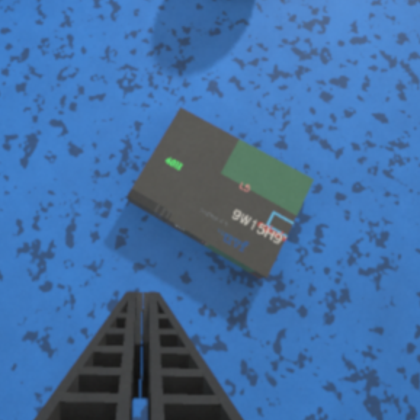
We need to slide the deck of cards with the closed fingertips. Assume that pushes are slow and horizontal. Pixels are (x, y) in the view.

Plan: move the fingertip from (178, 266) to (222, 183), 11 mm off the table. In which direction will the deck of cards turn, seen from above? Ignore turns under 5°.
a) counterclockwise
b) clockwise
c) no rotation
c
